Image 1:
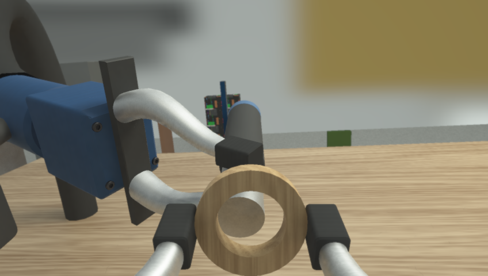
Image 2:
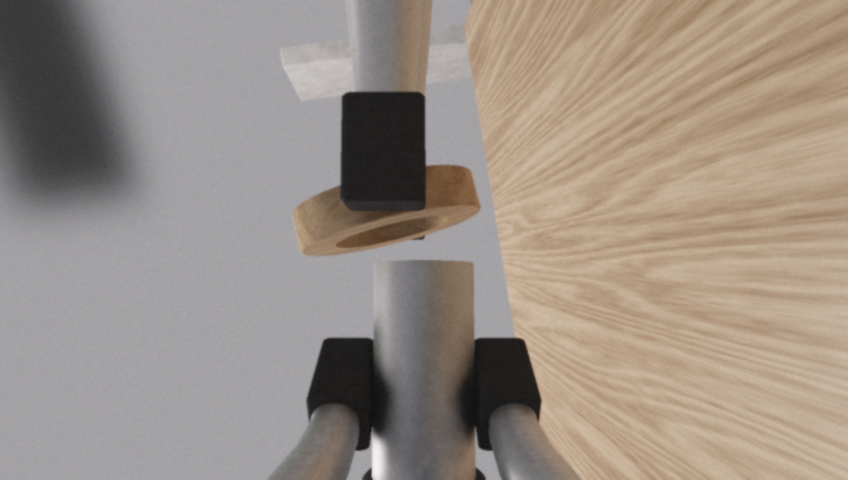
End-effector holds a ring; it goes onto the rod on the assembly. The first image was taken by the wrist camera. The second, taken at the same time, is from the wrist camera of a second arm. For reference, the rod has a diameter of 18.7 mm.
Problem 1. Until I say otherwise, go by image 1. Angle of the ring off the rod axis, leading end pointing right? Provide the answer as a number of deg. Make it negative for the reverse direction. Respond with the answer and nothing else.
-0.6
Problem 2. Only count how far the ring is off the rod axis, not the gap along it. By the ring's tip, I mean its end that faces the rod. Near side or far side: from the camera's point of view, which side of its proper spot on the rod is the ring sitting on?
Near side
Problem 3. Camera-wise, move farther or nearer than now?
Farther
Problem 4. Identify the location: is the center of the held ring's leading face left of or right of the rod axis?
right
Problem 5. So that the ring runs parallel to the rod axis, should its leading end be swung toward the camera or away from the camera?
toward
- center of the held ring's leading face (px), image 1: (250,215)
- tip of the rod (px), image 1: (239,218)
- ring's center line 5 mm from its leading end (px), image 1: (250,221)
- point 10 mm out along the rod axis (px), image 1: (238,237)
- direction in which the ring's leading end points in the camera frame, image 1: [0.00, -0.17, 0.99]
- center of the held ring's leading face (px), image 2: (392,232)
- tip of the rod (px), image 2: (423,263)
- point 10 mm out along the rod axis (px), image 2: (423,210)
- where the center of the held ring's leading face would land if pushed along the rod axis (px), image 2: (392,264)
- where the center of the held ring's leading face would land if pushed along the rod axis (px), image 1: (250,204)
